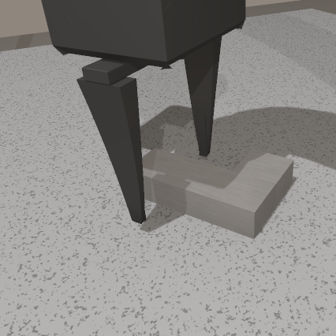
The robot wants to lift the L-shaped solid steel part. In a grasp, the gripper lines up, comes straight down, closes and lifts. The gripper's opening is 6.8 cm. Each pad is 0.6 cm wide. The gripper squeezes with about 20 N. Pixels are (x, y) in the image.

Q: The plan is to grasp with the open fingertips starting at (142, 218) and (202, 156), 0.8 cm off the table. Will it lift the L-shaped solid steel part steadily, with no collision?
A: Yes.
